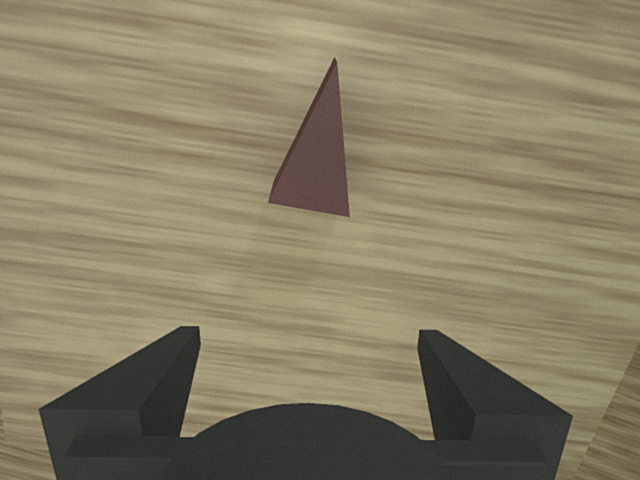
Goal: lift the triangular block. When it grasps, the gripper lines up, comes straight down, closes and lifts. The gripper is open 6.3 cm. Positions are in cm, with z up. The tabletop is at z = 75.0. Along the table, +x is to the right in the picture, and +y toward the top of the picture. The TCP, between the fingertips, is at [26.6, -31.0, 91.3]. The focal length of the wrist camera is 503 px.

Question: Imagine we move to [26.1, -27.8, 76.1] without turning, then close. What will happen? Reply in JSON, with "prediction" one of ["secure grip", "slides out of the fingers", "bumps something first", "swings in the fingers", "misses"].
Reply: {"prediction": "secure grip"}

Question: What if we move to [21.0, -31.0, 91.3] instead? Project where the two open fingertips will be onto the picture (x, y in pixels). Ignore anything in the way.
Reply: [4, 336] and [224, 339]

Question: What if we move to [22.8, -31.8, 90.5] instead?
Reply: [84, 343] and [289, 346]

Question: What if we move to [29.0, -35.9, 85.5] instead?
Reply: [294, 352] and [440, 354]

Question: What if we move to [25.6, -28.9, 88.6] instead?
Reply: [181, 230] and [378, 234]
